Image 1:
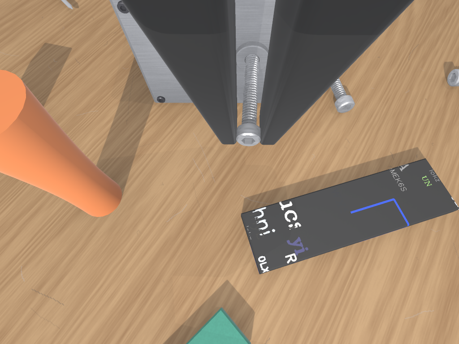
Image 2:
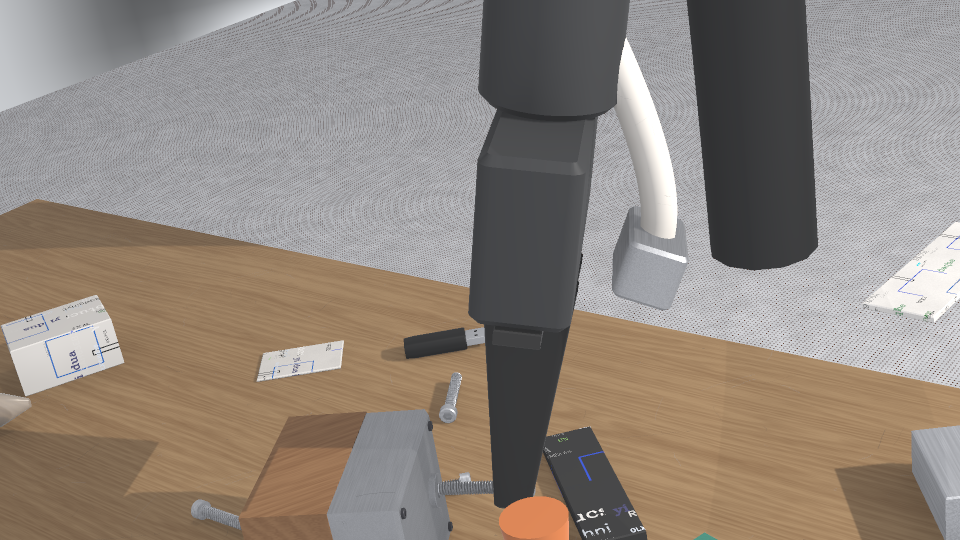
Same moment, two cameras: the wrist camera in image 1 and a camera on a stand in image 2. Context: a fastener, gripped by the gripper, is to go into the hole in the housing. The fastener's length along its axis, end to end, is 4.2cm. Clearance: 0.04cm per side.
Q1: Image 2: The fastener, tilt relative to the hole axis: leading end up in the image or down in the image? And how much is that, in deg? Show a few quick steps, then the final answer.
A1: Leading end at (439, 488)
20 mm back along its center line: (484, 487)
If it were straight, that would be at (484, 486)
The difference has a component of 1.1 px down in the image
At about 2.35 px/mm, that's 1.1 / 2.35 = 0.5 mm
Its back end leans asin(0.5 / 20) = 1° that way, so its leading end points up in the image
So: 1° up

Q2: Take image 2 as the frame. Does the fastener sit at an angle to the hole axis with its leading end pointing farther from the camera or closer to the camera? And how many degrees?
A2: 2° farther

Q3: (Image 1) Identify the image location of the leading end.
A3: (252, 59)

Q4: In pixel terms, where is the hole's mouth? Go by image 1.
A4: (252, 60)

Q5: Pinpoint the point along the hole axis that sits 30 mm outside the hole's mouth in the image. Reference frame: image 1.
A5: (252, 115)

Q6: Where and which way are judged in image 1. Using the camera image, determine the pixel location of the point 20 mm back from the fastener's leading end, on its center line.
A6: (250, 95)

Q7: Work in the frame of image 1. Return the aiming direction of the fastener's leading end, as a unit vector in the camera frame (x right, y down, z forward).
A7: [0.07, -0.91, 0.42]

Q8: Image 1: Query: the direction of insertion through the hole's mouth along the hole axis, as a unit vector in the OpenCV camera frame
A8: [0.03, -0.91, 0.42]

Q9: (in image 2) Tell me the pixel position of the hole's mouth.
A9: (438, 490)

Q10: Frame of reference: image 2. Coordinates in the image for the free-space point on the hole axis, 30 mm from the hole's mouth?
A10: (506, 486)

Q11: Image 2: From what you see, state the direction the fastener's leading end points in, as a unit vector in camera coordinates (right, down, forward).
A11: [-0.97, 0.07, 0.22]

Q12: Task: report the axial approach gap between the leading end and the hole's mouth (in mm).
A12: 0.3

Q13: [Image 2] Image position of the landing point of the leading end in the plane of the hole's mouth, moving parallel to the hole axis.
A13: (438, 488)

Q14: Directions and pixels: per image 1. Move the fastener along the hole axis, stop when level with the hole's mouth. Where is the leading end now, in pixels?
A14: (252, 58)
